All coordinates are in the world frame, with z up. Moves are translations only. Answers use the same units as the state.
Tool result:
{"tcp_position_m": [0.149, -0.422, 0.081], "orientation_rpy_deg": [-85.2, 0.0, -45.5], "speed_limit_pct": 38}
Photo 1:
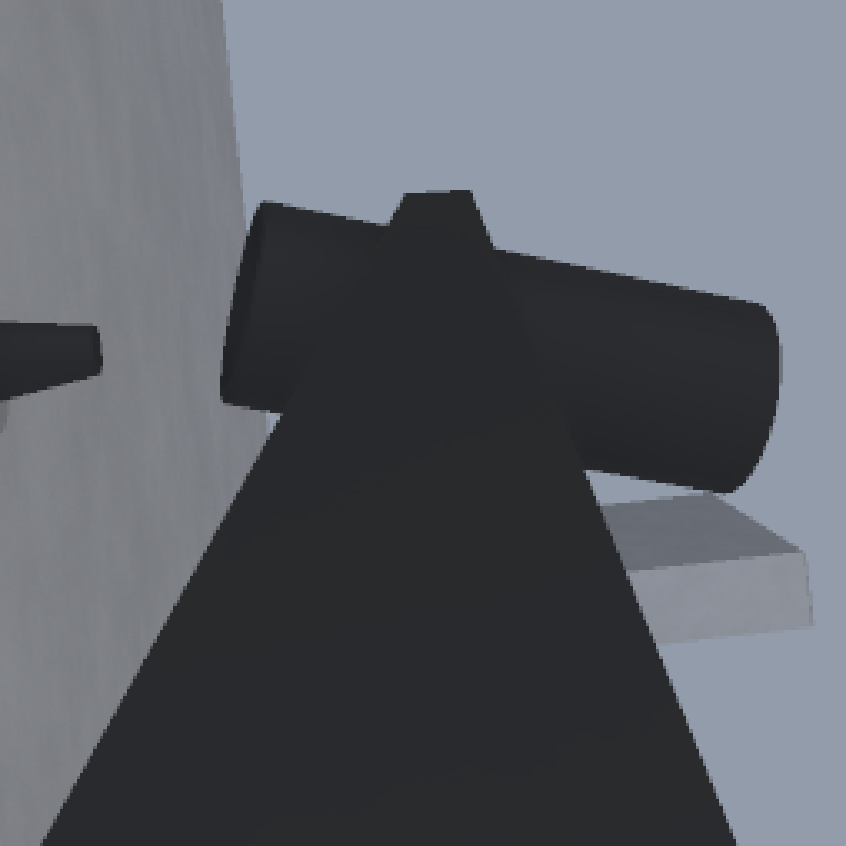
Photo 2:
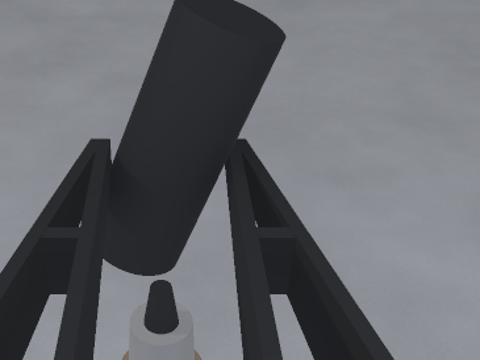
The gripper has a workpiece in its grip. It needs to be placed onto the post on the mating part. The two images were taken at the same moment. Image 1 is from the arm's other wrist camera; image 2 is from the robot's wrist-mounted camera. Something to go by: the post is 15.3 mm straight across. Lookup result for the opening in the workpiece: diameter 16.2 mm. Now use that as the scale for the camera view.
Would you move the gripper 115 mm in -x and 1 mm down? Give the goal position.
[0.034, -0.422, 0.080]
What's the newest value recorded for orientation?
[-85.2, 0.0, -45.5]
